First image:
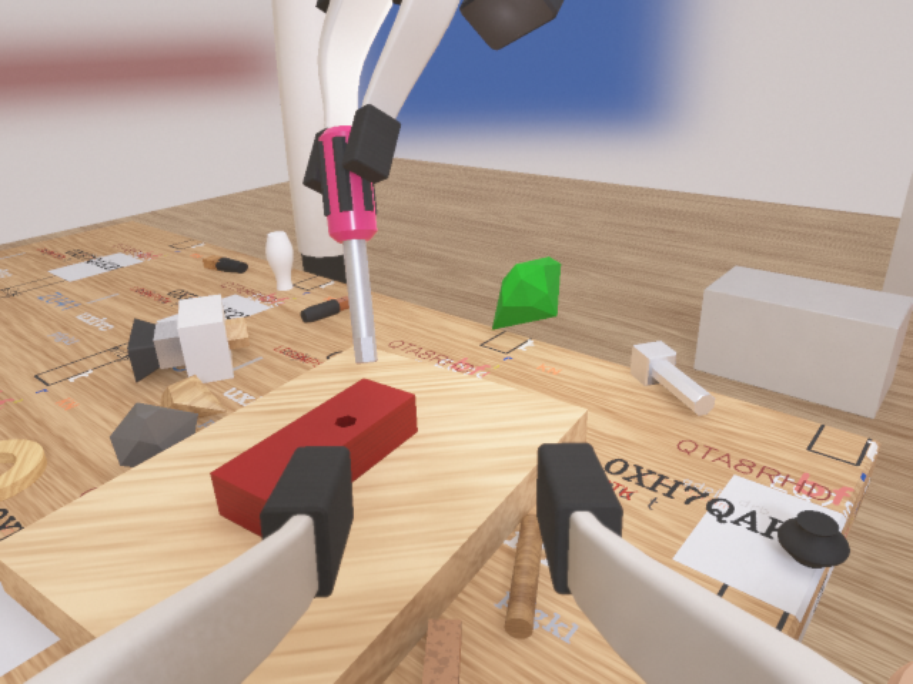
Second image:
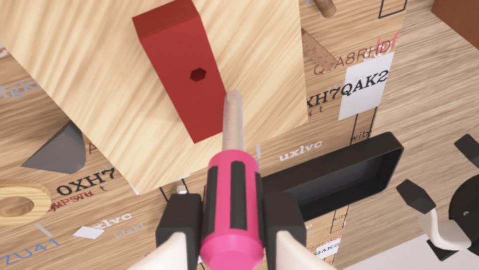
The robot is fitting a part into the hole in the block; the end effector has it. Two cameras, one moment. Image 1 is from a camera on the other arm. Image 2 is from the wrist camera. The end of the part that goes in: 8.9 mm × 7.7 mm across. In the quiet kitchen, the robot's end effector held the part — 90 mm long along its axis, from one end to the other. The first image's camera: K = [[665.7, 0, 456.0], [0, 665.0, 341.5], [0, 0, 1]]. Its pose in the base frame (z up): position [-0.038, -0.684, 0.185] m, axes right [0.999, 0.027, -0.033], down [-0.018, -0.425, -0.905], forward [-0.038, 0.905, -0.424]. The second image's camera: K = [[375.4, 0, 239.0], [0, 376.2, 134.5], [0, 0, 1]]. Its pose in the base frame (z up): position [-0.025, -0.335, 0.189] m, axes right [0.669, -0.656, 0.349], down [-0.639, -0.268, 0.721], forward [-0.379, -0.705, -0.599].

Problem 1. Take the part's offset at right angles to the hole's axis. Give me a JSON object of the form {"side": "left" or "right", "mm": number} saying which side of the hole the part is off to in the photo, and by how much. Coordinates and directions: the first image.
{"side": "right", "mm": 11}
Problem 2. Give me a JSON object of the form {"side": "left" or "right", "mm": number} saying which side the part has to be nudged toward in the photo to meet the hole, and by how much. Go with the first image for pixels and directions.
{"side": "left", "mm": 11}
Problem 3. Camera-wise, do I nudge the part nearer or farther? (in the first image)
farther
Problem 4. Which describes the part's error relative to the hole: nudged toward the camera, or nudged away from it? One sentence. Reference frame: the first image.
It's nudged toward the camera.
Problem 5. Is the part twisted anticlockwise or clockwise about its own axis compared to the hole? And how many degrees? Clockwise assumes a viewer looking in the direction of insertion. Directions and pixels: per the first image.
4° clockwise
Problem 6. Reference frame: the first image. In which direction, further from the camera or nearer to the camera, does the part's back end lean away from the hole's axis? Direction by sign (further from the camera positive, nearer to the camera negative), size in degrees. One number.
24
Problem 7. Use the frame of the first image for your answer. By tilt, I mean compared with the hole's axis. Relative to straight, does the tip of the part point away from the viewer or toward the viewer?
toward
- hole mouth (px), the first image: (345, 421)
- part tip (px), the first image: (366, 362)
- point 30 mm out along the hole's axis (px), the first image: (337, 356)
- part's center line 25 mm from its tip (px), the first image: (360, 298)
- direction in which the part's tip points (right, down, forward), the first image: [0.10, 0.99, 0.03]
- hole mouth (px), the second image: (197, 75)
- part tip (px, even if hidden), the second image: (233, 96)
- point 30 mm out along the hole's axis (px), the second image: (215, 114)
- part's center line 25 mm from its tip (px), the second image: (233, 128)
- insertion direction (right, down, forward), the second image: [-0.35, -0.72, 0.60]
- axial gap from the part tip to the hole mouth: 28 mm
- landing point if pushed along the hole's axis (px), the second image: (215, 61)
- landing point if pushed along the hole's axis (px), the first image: (373, 423)
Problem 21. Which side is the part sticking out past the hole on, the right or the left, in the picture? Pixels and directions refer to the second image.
right
